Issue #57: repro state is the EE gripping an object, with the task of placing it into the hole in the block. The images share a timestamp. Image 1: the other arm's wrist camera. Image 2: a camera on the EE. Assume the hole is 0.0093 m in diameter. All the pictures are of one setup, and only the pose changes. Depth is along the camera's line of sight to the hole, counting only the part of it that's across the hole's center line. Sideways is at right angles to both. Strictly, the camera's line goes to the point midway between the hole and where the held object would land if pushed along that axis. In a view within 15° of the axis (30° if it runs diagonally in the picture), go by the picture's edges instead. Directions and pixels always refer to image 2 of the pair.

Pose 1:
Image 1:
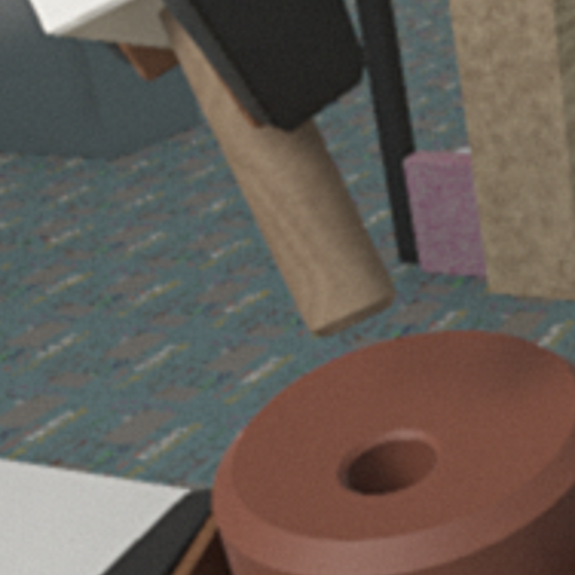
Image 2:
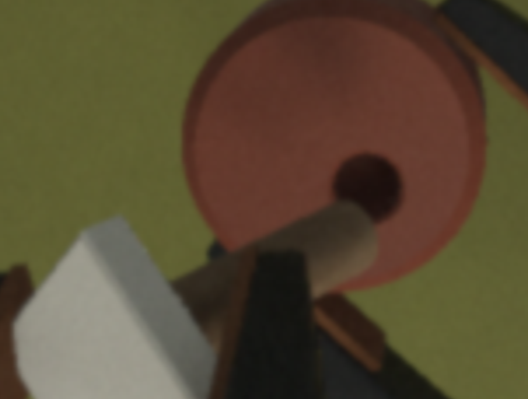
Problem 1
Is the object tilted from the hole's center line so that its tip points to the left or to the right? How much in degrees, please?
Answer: right, 31°
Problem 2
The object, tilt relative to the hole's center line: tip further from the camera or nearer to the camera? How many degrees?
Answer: nearer, 11°
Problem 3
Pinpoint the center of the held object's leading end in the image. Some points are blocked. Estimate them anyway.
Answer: (353, 233)
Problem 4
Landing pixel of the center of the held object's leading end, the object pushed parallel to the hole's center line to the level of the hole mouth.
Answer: (366, 187)

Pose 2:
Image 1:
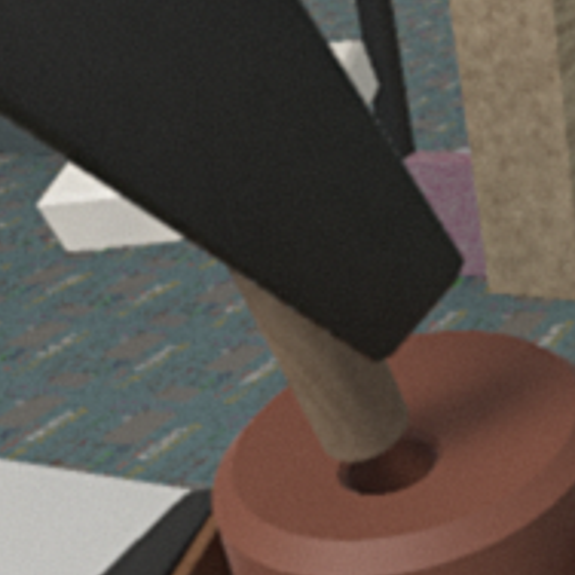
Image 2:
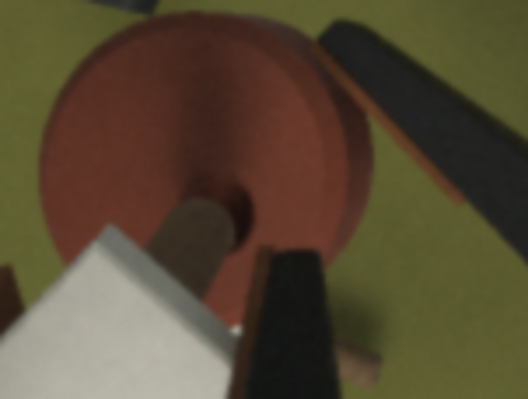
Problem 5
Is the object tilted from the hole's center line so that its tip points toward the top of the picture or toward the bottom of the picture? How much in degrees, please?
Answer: up, 13°
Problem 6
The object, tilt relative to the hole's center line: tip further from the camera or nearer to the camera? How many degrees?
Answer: further, 1°
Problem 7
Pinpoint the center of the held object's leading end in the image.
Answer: (200, 229)
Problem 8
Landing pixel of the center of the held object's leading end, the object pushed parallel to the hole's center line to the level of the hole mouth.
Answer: (211, 224)

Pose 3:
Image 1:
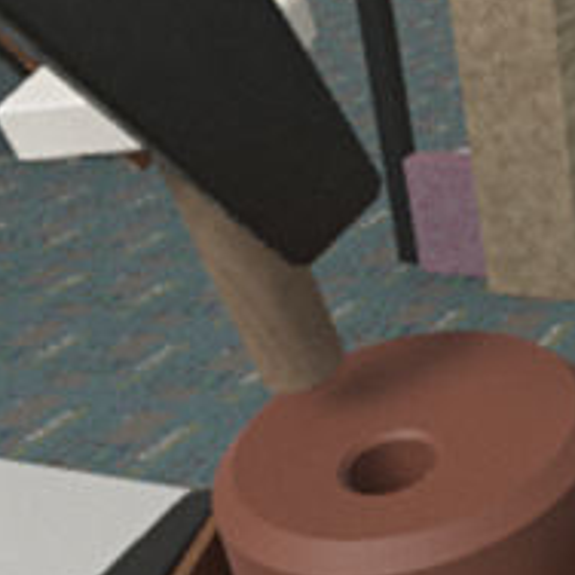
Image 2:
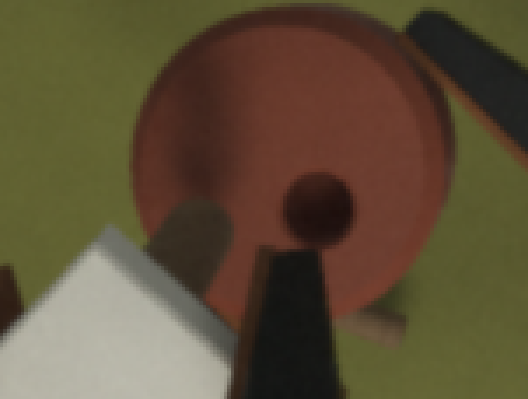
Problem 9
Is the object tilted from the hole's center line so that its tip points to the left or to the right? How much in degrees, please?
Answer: left, 4°
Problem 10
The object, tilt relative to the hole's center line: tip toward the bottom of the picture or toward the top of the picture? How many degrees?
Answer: up, 9°
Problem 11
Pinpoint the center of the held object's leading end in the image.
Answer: (200, 229)
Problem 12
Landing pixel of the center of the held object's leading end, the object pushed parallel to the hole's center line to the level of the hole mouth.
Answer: (214, 219)
